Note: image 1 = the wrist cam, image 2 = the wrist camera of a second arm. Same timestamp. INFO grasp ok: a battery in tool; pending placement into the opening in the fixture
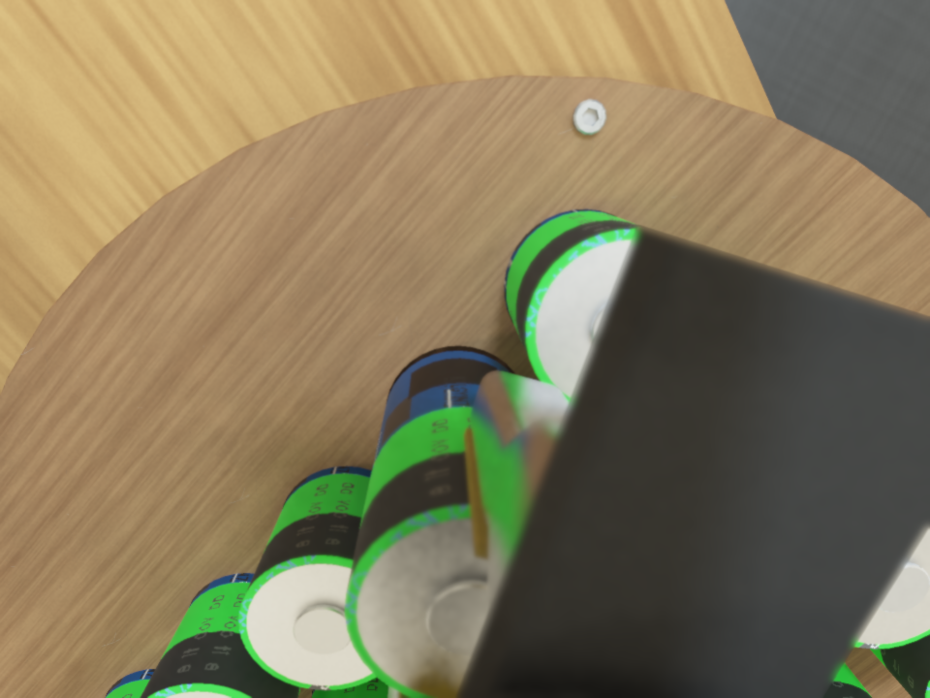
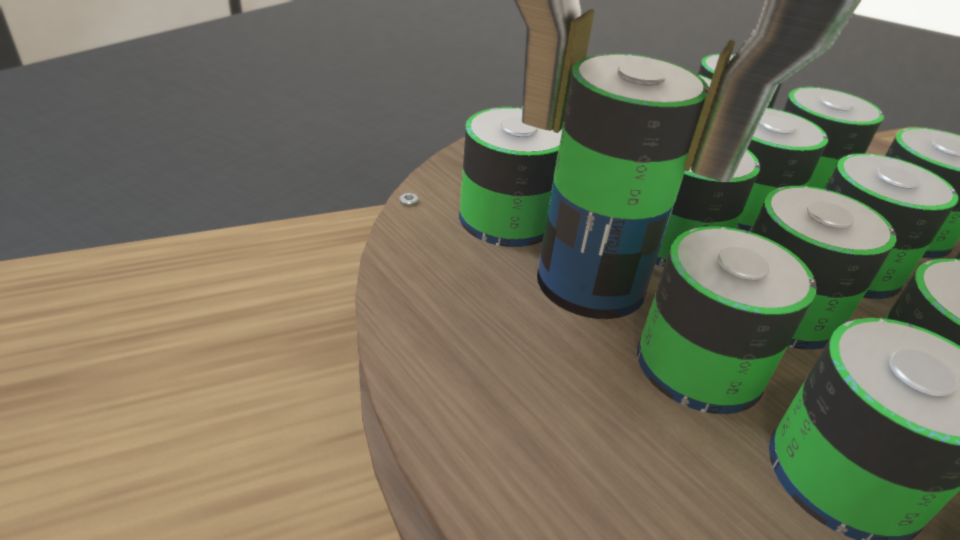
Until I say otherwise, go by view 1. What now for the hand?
It's lined up and straight, so slide it straight in.
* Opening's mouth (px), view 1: [456, 413]
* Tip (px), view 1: [456, 418]
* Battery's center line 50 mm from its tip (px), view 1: [466, 560]
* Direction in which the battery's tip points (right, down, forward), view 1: [-0.04, -0.31, 0.95]
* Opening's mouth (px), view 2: [591, 282]
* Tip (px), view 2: [592, 274]
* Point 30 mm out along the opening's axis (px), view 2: [612, 197]
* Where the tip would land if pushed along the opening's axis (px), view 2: [590, 282]
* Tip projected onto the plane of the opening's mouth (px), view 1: [456, 412]
